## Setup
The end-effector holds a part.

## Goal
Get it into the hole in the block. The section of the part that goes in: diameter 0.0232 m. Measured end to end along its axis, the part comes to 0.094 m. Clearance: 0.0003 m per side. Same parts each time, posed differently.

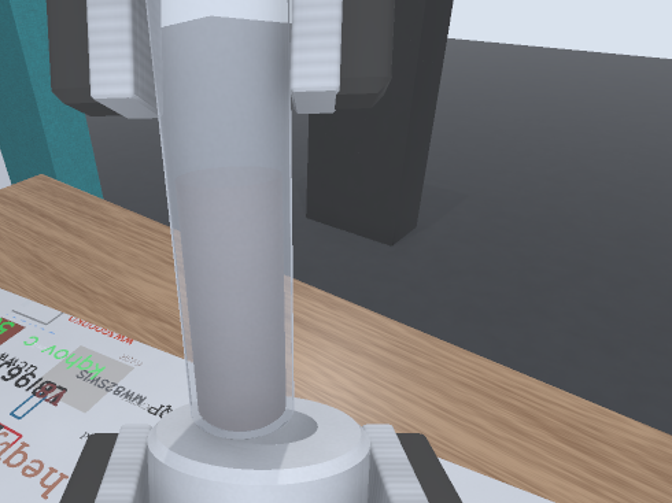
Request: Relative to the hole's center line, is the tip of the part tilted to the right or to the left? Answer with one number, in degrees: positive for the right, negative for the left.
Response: 3
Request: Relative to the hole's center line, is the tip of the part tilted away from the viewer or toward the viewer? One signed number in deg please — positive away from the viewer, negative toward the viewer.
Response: 15
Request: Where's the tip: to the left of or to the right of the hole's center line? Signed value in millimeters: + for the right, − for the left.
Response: -5.2
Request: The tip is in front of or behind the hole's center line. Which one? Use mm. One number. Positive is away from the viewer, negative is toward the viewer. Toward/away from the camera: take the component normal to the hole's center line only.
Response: -1.6
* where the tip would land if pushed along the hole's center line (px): [242, 426]

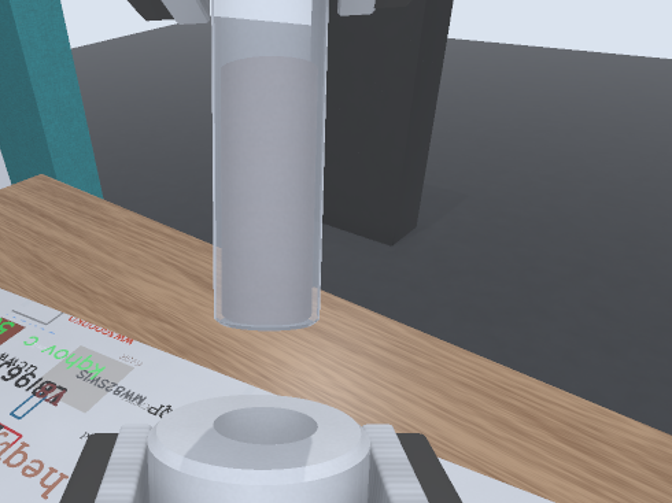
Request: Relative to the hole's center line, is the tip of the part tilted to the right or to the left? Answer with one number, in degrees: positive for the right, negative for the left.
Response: 0
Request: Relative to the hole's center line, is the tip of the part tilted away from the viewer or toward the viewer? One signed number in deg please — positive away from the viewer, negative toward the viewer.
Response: 0
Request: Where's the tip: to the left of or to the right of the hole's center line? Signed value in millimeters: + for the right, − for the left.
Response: 0.0
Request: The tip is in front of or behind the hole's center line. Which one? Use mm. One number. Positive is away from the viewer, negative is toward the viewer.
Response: 0.0
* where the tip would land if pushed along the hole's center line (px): [265, 424]

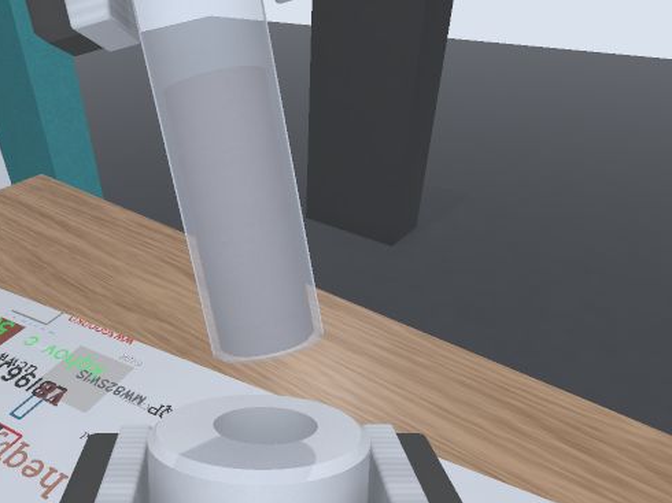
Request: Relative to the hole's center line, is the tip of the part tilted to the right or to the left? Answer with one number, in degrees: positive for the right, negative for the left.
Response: 12
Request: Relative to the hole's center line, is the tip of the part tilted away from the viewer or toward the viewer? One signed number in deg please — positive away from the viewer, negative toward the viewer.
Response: 3
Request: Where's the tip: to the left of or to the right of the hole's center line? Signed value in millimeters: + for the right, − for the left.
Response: 0.5
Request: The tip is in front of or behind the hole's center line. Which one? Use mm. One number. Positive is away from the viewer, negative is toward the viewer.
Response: -8.2
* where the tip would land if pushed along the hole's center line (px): [267, 437]

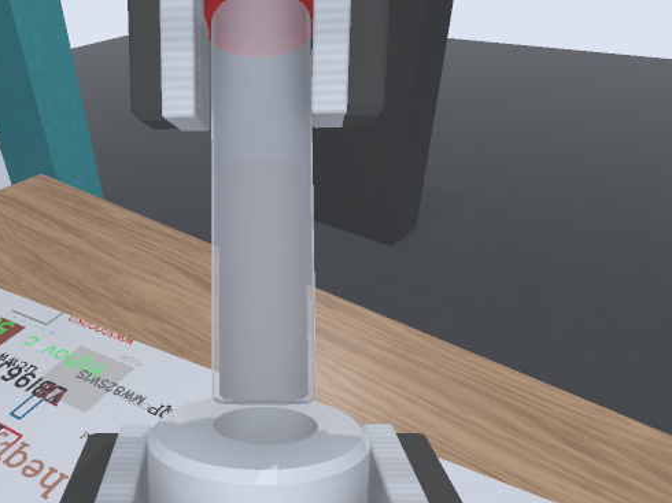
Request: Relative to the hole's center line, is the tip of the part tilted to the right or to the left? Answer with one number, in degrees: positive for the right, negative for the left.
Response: 1
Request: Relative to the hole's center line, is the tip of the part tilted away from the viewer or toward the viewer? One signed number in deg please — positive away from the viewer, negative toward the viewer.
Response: -15
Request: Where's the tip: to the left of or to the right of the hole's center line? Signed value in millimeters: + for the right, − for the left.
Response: -0.4
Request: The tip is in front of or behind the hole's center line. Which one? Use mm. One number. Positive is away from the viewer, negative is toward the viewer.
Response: -2.5
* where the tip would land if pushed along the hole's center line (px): [263, 427]

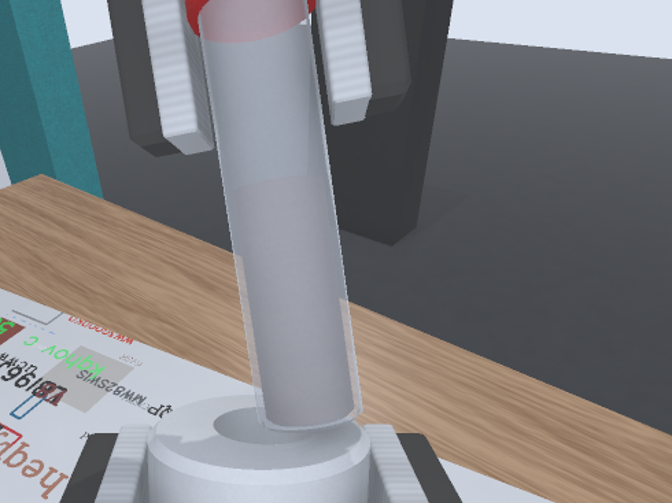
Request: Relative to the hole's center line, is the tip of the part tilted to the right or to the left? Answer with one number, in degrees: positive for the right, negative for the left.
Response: 9
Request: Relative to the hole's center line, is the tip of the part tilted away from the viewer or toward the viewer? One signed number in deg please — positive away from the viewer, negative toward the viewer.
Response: -5
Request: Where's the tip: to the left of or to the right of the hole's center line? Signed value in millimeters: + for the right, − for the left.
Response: 10.2
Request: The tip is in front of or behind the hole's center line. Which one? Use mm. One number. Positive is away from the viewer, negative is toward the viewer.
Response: -1.3
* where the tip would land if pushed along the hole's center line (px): [310, 427]

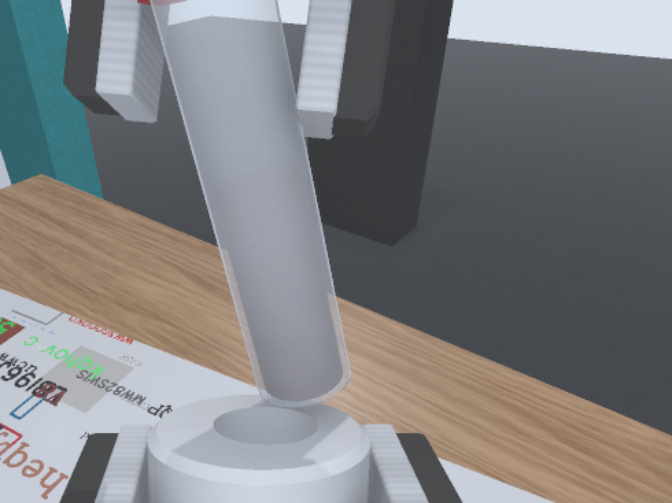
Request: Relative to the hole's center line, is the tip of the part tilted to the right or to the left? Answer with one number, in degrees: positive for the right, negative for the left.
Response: 13
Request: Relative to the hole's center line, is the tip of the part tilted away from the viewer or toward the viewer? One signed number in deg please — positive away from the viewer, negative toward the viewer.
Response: 14
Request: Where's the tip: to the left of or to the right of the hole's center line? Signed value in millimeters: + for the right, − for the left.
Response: 9.2
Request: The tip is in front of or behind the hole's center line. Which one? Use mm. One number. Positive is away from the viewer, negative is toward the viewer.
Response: 13.3
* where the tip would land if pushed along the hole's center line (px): [304, 406]

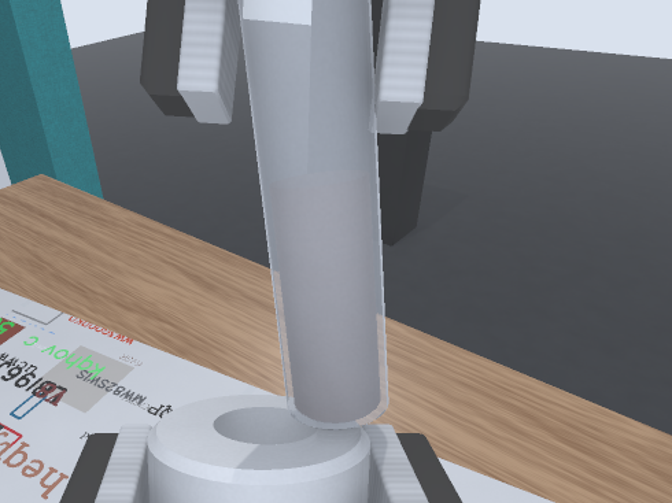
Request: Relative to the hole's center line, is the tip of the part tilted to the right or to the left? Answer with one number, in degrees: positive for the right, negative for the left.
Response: 7
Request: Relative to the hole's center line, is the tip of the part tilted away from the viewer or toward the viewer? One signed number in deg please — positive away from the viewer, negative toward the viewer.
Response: 12
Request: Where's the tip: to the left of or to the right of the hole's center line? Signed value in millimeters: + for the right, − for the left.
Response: 16.4
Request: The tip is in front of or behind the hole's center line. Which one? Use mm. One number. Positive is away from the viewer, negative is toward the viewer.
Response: 5.1
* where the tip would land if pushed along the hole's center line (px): [336, 419]

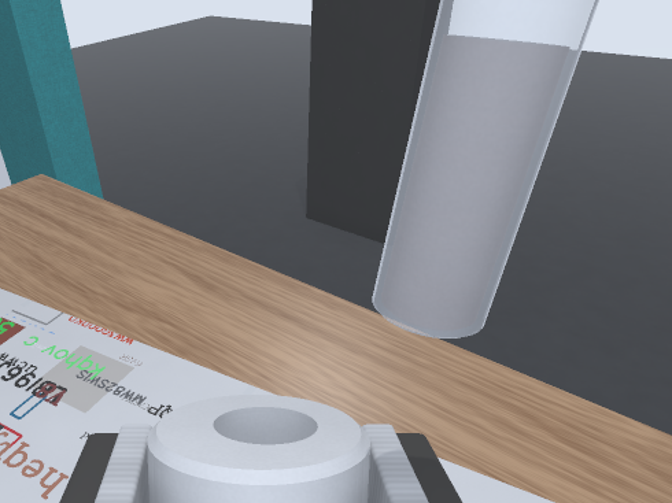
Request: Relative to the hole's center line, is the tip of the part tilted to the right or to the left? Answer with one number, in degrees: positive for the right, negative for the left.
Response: -8
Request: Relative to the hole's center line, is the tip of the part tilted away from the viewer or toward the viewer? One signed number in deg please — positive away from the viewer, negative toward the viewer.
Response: 18
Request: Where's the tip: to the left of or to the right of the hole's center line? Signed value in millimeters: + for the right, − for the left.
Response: 33.9
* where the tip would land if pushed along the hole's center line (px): [418, 429]
